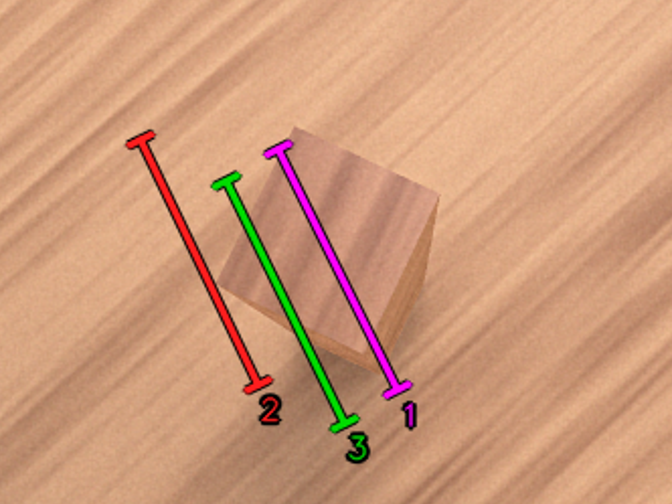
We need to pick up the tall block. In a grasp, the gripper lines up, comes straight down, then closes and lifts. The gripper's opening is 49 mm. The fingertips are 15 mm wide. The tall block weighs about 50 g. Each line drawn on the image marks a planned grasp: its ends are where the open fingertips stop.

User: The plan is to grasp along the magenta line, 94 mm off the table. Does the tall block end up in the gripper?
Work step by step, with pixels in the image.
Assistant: Open fingertips: [278, 149] and [397, 389]
Way in: clear.
The fingers overlap it by 31 mm from their tips.
Width at the pads: 35 mm
Once gripped, the pads press on it head-on.
Weight: about 50 g
Center of mass: [348, 283], 1 mm horizontally from the middle of where it's gripped
The pads can hold that.
Answer: Yes
